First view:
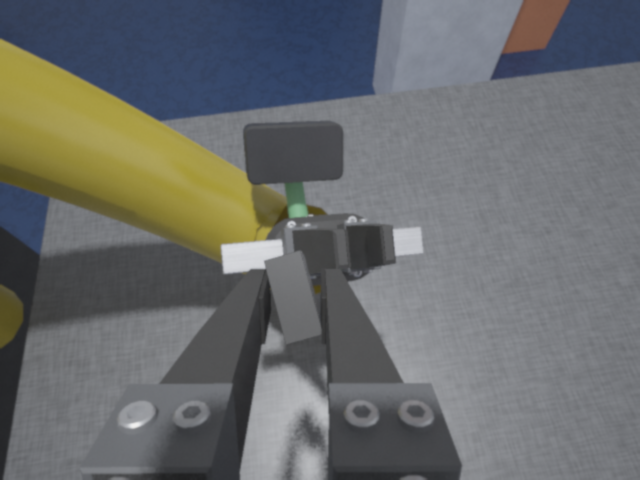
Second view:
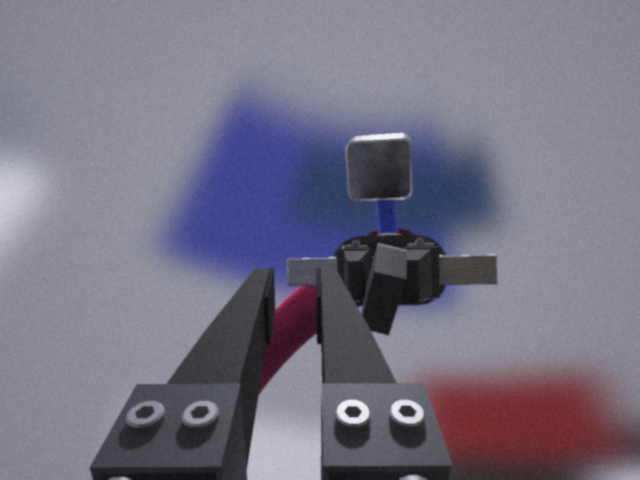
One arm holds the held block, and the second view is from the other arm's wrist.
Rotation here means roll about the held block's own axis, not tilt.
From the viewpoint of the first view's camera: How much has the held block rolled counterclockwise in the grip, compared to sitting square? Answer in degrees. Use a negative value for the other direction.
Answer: +16
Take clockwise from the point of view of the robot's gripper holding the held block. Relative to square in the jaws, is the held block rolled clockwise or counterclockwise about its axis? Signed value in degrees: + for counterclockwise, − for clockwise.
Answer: +16
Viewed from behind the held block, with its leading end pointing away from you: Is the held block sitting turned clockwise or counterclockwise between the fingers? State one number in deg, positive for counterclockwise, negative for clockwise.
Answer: +16
